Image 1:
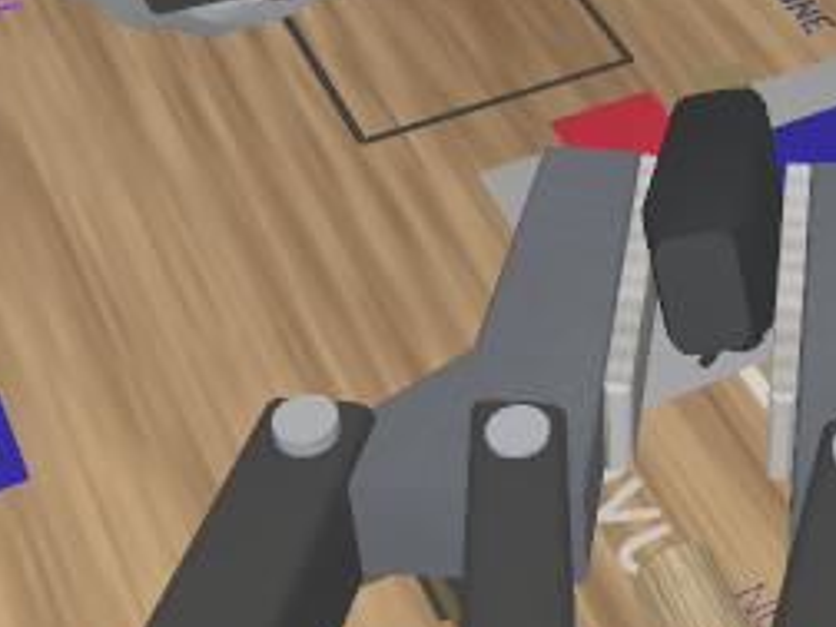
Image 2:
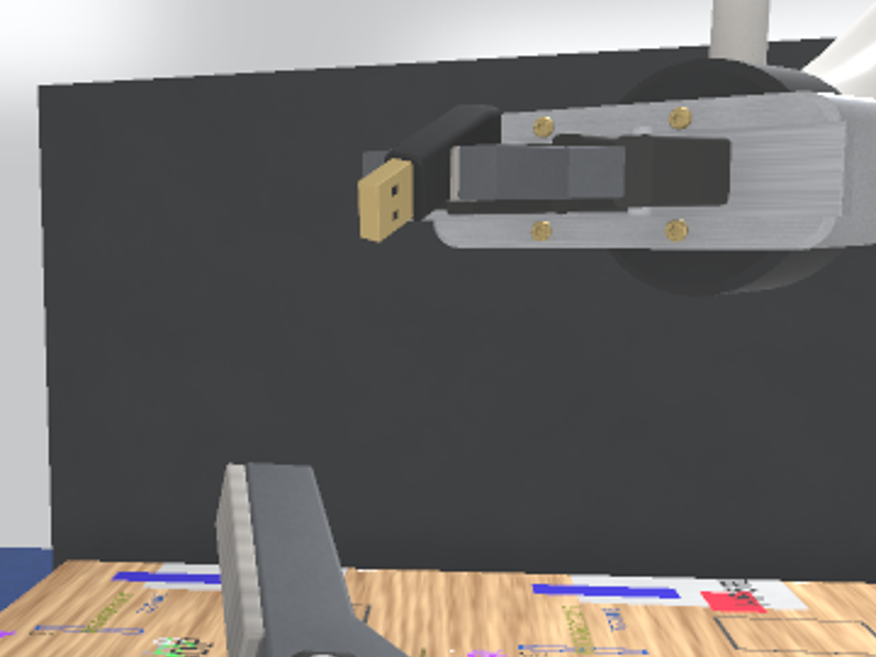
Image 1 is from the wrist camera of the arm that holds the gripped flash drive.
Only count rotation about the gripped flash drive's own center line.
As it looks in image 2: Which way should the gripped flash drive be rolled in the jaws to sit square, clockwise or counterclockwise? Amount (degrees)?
14° counterclockwise
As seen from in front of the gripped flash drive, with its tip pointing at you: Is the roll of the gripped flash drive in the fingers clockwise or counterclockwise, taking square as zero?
Clockwise
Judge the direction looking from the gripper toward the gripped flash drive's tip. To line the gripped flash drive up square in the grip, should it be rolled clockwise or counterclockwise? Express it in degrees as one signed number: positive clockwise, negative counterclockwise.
14
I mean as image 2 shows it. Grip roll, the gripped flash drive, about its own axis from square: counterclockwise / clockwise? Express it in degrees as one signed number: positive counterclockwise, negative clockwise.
-14
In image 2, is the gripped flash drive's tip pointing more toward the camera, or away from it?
Toward
